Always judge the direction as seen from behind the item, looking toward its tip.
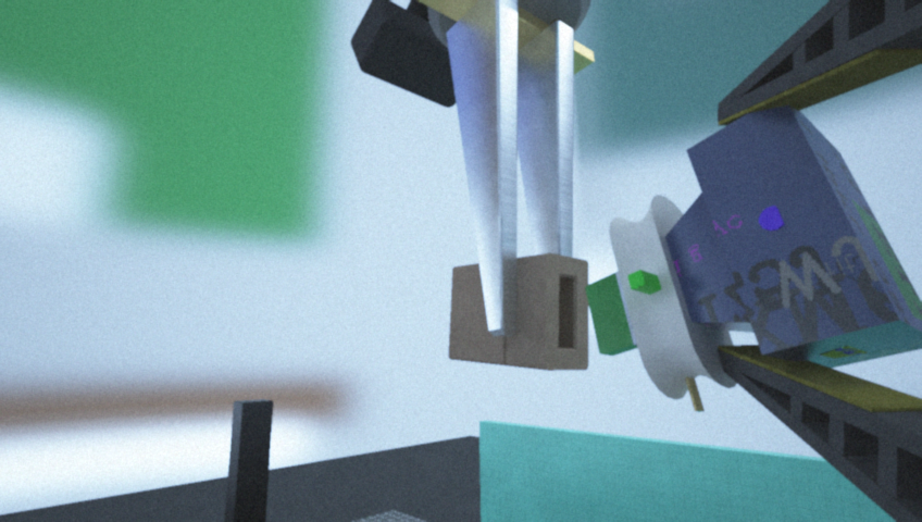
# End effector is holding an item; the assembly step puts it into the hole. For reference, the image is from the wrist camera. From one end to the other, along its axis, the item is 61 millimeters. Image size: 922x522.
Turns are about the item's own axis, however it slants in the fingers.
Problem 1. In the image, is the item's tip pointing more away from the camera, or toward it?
away
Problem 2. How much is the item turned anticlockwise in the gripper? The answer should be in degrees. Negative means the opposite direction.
-16
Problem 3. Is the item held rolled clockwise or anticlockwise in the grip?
clockwise
